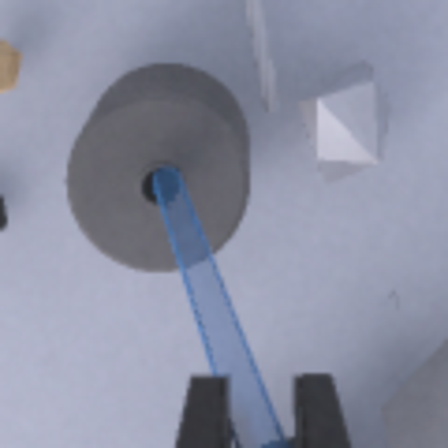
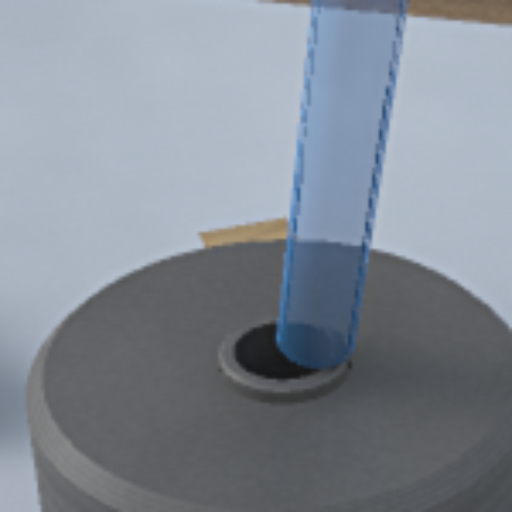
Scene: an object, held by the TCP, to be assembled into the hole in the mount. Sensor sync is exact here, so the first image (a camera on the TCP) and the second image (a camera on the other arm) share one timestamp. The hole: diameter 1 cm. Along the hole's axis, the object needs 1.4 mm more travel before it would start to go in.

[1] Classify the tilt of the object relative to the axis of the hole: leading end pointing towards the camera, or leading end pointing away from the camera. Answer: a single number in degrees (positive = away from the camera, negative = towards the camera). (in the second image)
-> 11

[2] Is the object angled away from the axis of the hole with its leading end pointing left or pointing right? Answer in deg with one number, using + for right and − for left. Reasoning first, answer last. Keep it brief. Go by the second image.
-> Leading end at [316, 339]
30 mm back along its center line: [349, 83]
If it were straight, that would be at [311, 46]
The difference has a component of 36.2 px right
At about 11.91 px/mm, that's 36.2 / 11.91 = 3.0 mm
Its tail end leans asin(3.0 / 30) = 6° that way, so its leading end points left
Answer: -6

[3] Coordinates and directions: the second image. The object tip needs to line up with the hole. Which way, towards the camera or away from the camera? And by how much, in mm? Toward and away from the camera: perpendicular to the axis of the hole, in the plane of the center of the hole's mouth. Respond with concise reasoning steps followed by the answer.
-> The second image: leading end at [316, 339], hole at [284, 350]
The first image: leading end at [166, 179], hole at [160, 187]
Let g be the gap along the axis, d the offset away from the second image's camera, and s the offset to the right in the second image
s ≈ 3.1 mm
In the second image it looks 0.9 mm out along the axis: 0.83 g + 0.56 d - 0.01 s = 0.9
In the first image it looks 1.1 mm across the axis (right is positive): -0.97 d + 0.25 s = 1.1
Solving: g = 1.3 mm, d = -0.3 mm
Answer: away, 0.3 mm

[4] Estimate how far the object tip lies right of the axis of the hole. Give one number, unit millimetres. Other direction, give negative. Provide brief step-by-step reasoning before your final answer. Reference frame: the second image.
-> Leading end at [316, 339], hole at [284, 350]
Gap along the axis ≈ 1.4 mm
Pushed straight in, it lands at [316, 351]
Its miss has a component of 31.8 px right
Scale that way ≈ 10.35 px/mm
Offset = 31.8 / 10.35 = 3.1 mm
Answer: 3.1

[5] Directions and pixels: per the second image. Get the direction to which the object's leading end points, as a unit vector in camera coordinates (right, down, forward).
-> [-0.09, 0.63, 0.77]

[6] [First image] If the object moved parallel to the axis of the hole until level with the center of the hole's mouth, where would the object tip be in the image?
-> [167, 177]

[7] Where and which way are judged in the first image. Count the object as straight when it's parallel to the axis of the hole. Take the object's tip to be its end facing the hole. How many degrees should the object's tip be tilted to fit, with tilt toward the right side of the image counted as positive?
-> 12°

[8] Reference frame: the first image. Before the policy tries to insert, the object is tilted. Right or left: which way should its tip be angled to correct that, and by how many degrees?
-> Right, 12 degrees
